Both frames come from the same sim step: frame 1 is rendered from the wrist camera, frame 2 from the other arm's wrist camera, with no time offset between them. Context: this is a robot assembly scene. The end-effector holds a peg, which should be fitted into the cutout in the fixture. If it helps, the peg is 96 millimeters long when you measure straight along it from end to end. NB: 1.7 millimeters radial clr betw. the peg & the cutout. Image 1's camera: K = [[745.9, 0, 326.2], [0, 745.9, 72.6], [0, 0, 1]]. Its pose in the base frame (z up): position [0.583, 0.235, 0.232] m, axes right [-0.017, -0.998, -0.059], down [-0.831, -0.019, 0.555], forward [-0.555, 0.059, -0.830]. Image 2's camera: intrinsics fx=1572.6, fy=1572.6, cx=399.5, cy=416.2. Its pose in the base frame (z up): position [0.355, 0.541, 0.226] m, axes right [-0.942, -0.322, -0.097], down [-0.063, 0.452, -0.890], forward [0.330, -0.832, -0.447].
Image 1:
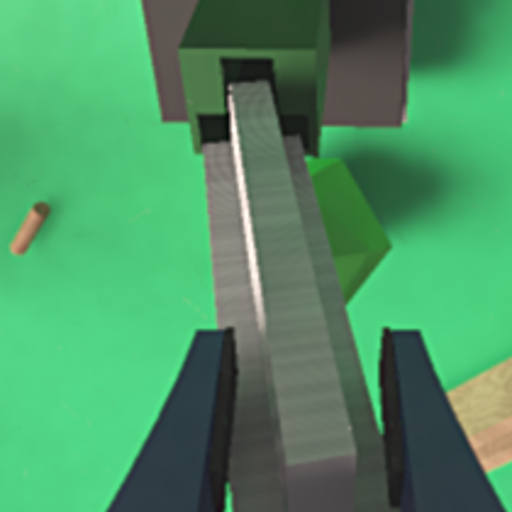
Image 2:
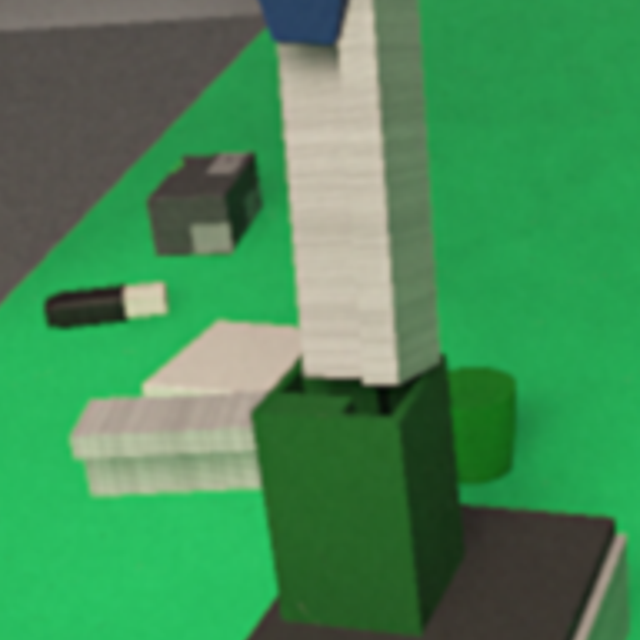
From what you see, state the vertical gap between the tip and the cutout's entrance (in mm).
2.8
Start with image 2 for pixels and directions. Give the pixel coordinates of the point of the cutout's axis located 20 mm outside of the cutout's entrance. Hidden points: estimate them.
(339, 295)
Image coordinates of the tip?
(366, 371)
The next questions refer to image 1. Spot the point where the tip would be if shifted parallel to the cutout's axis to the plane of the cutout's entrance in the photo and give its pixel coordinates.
(252, 118)
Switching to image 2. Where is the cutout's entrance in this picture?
(350, 382)
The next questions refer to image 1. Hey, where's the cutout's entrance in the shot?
(251, 105)
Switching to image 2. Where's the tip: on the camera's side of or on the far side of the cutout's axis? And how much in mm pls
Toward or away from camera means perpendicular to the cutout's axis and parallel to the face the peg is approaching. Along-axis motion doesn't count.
1.6 mm to the camera's side
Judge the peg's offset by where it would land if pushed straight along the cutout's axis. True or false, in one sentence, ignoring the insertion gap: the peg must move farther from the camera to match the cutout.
True, it must move farther from the camera.
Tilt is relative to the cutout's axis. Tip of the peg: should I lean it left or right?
Right.
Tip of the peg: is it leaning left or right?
Left.
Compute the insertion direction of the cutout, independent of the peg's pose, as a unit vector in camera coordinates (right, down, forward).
[0.10, 0.89, 0.45]
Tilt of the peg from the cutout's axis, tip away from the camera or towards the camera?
Towards
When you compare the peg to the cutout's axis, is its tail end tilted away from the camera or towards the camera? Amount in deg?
14 degrees away
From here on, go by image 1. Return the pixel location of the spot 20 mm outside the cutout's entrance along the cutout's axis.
(238, 158)
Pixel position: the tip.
(250, 124)
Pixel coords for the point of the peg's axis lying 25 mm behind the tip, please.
(262, 188)
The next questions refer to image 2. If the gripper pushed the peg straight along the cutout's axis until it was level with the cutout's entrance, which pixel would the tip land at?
(367, 383)
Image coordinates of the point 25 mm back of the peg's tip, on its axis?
(357, 253)
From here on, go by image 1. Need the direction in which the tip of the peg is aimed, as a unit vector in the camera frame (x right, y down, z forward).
[-0.19, -0.50, 0.85]
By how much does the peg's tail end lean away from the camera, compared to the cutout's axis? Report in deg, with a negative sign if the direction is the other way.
-7
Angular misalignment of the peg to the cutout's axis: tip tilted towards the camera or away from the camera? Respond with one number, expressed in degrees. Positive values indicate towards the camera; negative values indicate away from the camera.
-7
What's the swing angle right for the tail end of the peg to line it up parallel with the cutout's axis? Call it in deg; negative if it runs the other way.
-13
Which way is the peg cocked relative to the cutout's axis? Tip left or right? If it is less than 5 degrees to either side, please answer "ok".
Left
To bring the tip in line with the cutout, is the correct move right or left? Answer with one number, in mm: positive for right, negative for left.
-0.9
